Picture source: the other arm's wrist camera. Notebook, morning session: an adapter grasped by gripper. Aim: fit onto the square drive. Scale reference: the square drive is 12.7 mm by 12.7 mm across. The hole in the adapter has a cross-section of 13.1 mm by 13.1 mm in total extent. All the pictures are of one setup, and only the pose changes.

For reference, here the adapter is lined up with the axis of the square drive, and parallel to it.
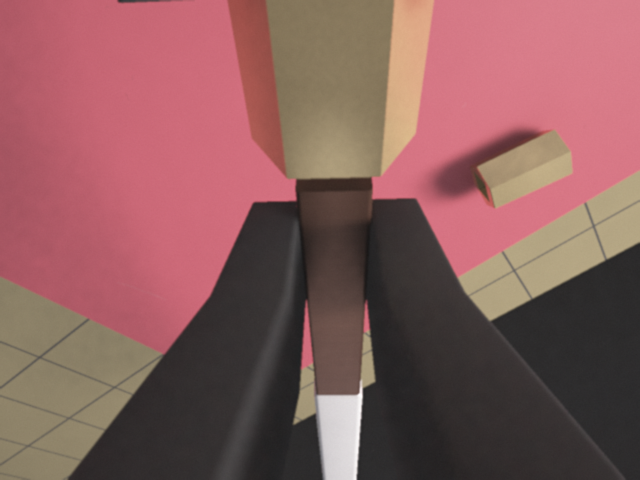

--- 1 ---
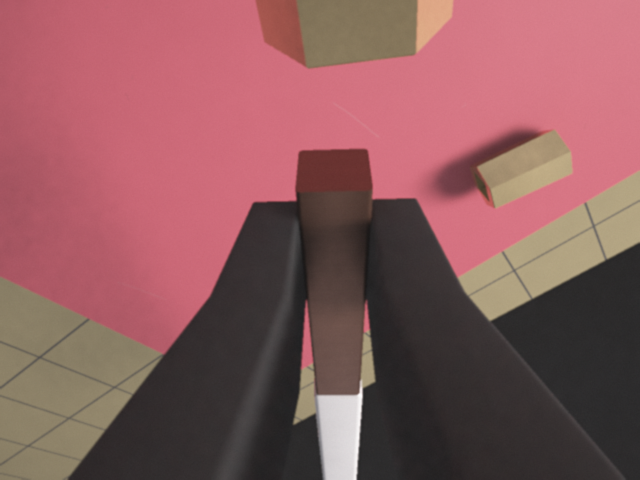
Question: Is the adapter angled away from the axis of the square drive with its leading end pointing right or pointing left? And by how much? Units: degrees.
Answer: 5° right
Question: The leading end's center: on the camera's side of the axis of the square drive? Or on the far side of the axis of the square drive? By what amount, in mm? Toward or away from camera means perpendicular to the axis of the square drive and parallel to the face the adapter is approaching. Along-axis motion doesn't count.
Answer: 3.2 mm to the far side
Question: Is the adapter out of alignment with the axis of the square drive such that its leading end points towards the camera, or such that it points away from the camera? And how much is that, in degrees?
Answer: 0°
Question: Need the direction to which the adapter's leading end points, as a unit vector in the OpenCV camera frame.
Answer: [0.13, 0.71, 0.69]

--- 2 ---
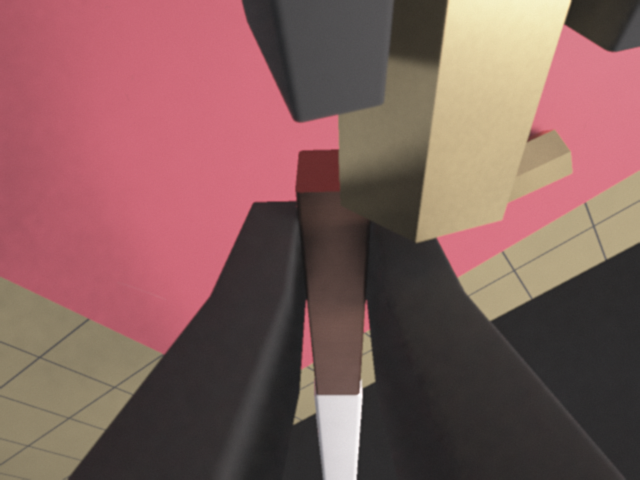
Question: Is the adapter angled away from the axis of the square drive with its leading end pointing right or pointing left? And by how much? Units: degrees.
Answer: 1° right
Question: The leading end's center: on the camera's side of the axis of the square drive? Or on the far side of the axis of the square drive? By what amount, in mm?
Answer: 5.3 mm to the camera's side
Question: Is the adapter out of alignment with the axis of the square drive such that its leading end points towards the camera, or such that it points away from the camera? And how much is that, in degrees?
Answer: 2° towards
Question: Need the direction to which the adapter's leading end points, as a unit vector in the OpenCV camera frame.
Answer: [0.06, 0.75, 0.66]

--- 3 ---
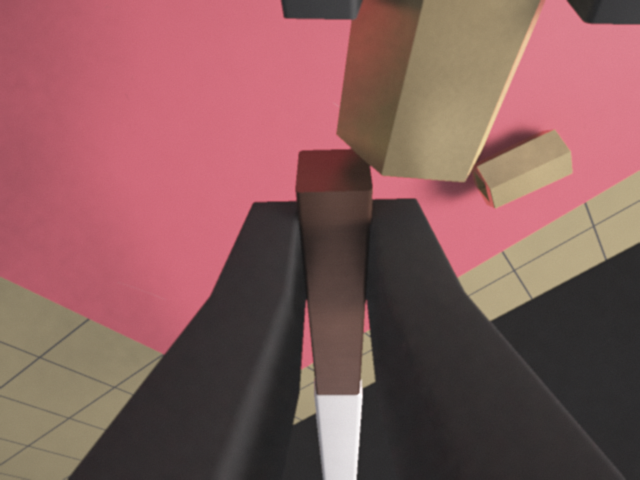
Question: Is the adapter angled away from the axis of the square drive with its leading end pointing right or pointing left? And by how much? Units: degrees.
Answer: 8° left
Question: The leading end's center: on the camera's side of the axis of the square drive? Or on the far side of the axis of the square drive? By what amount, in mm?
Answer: 6.2 mm to the far side
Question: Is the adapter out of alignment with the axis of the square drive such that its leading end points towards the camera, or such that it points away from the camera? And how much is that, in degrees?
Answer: 1° towards
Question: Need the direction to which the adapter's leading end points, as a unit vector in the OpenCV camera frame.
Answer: [-0.09, 0.72, 0.69]

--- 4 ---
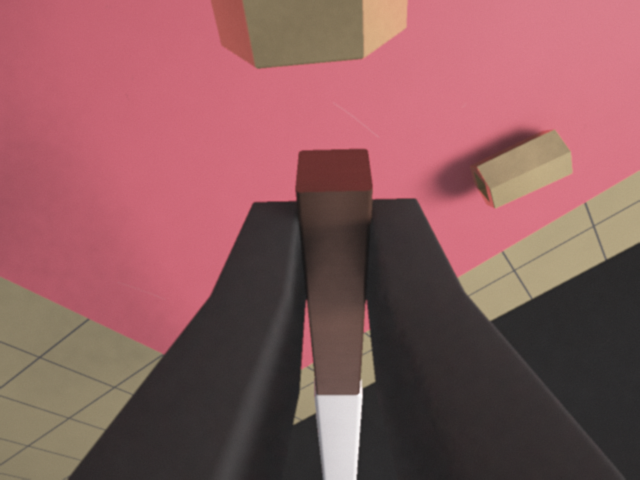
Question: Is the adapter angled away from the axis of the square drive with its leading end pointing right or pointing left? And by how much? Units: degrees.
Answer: 3° right
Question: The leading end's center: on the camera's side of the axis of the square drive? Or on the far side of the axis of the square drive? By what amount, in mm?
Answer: 2.9 mm to the far side
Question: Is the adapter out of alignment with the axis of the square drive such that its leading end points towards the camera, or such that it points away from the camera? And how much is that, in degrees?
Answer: 3° towards
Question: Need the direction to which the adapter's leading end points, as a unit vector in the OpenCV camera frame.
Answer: [0.09, 0.75, 0.65]

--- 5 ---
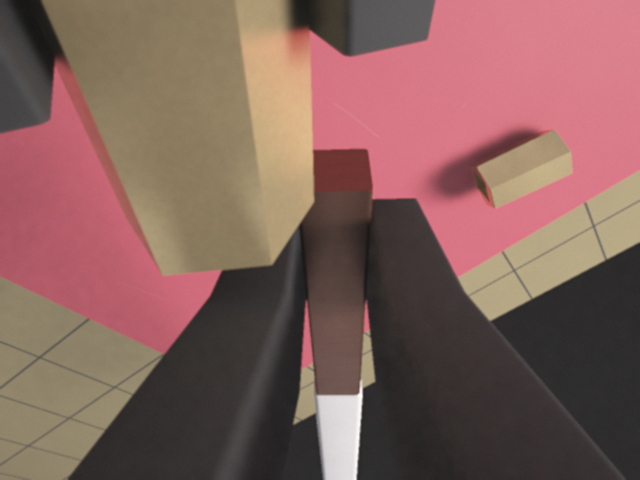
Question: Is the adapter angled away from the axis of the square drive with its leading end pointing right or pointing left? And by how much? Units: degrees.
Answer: 2° left
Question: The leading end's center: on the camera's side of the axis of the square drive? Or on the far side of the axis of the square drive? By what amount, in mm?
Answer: 11.6 mm to the camera's side
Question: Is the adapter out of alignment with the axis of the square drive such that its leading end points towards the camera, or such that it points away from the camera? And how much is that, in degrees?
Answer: 1° away
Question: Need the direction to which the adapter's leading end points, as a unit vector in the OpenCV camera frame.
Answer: [0.01, 0.71, 0.71]

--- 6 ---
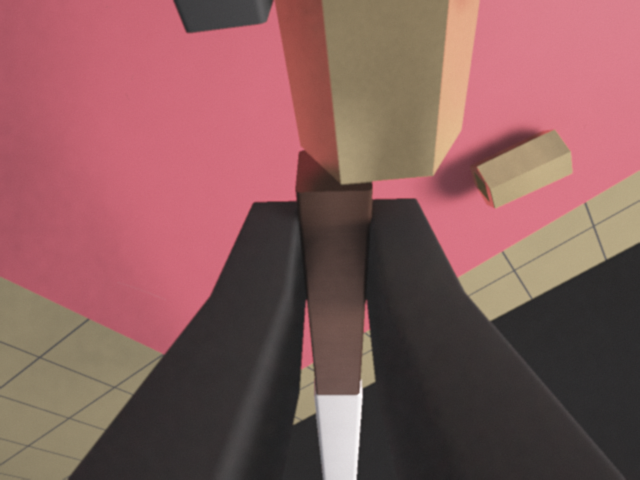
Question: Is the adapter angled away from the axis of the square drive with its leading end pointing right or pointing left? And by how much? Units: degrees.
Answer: 5° right
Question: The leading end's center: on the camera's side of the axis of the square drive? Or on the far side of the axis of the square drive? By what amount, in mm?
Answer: 1.8 mm to the far side
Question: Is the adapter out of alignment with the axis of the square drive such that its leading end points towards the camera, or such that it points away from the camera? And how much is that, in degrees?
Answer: 1° away
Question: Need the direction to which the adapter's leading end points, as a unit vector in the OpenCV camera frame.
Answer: [0.12, 0.70, 0.70]

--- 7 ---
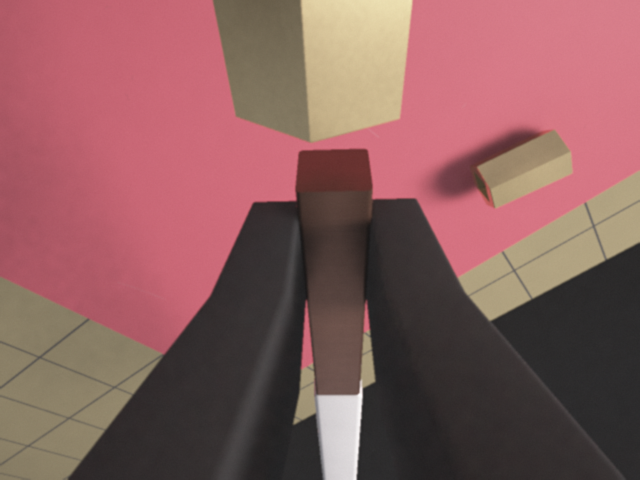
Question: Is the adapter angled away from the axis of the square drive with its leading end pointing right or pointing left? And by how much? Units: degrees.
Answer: 0°
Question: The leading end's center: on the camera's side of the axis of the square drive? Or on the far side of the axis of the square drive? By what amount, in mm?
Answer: 0.1 mm to the far side
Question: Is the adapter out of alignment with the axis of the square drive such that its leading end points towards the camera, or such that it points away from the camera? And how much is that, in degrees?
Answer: 0°
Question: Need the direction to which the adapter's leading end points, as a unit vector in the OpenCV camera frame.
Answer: [0.04, 0.72, 0.70]
